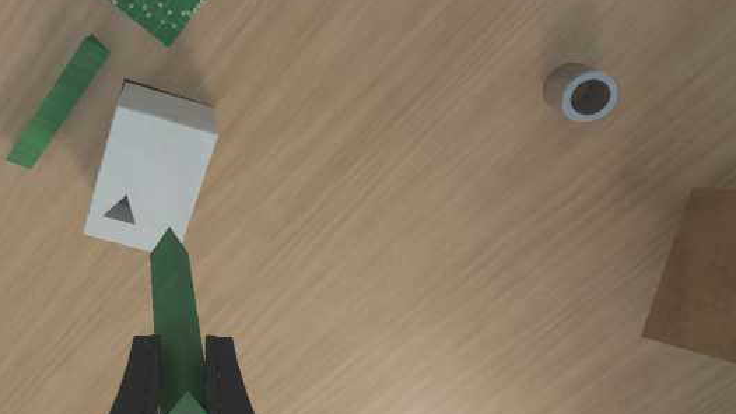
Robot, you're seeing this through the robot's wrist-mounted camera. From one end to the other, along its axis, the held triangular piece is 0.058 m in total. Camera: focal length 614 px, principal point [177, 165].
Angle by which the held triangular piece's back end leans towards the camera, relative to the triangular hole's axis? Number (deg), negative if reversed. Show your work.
If it were straight, the held triangular piece would be seen about 29° from end-on
It's seen about 37° from end-on
Its back end leans 37 - 29 = 8° farther from the camera, so its tip points closer to the camera
Final answer: -8
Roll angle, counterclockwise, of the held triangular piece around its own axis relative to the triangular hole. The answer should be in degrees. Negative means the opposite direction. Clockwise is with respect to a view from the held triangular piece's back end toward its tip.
+16
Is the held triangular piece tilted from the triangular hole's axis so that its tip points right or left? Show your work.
Tip at [169, 244]
50 mm back along its center line: [183, 380]
If it were straight, that would be at [162, 357]
The difference has a component of 25.9 px right
At about 4.56 px/mm, that's 25.9 / 4.56 = 5.7 mm
Its back end leans asin(5.7 / 50) = 7° that way, so its tip points left
Final answer: Left
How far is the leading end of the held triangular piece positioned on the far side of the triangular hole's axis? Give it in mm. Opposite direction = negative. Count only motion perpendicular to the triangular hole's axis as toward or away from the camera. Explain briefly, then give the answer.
Tip at [169, 244], triangular hole at [121, 211]
Gap along the axis ≈ 36.1 mm
Pushed straight in, it lands at [172, 194]
Its miss has a component of 25.0 px closer to the camera
Scale that way ≈ 2.59 px/mm
Offset = 25.0 / 2.59 = 9.7 mm
Final answer: -9.7
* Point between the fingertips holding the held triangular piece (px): [183, 348]
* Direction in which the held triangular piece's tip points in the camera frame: [-0.08, -0.49, 0.87]
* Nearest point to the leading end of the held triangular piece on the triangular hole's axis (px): [109, 265]
